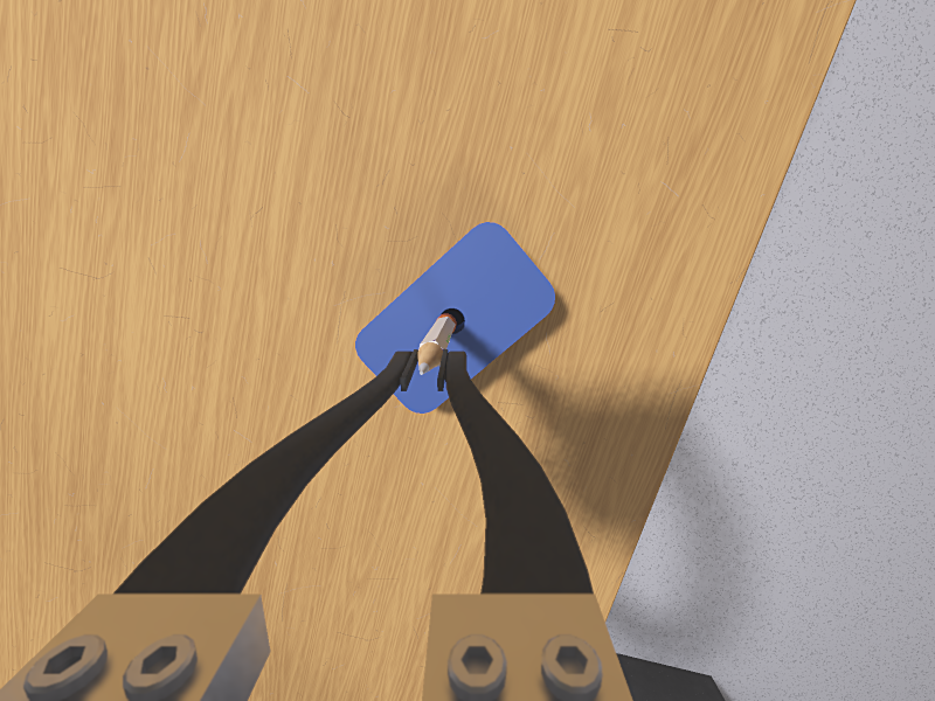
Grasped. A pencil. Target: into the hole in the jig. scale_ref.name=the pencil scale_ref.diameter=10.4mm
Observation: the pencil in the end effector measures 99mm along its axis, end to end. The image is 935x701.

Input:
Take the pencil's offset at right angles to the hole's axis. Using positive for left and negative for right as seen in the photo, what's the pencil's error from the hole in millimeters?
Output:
+3 mm
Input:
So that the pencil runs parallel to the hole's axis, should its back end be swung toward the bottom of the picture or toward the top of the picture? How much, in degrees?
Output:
0.0°
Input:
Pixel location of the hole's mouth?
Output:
[452, 321]
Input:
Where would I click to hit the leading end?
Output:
[446, 323]
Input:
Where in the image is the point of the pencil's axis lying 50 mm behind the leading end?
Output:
[437, 341]
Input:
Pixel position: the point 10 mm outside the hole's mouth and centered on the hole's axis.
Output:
[451, 323]
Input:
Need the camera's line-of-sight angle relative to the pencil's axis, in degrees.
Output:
9.3°
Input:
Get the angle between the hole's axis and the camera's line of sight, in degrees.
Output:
8.7°
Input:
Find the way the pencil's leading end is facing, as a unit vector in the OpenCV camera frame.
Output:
[0.02, -0.21, 0.98]
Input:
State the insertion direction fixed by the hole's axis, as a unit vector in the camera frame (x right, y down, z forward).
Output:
[0.02, -0.21, 0.98]
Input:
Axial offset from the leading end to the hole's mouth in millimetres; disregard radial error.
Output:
Unclear from nearly end-on: roughly 0 to 10 mm. A look from the side would settle it.
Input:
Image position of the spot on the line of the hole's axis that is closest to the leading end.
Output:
[451, 321]
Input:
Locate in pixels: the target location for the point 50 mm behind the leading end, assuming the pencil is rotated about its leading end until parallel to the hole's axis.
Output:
[437, 341]
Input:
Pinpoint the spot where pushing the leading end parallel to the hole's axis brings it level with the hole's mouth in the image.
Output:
[446, 322]
